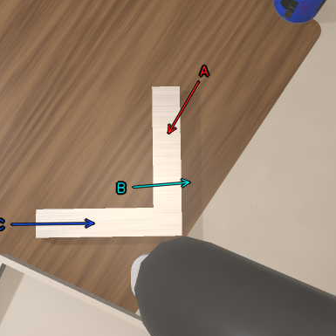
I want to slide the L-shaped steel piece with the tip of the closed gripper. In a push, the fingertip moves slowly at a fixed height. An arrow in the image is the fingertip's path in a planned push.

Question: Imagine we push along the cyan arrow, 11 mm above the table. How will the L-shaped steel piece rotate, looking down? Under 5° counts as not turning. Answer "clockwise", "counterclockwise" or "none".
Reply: none
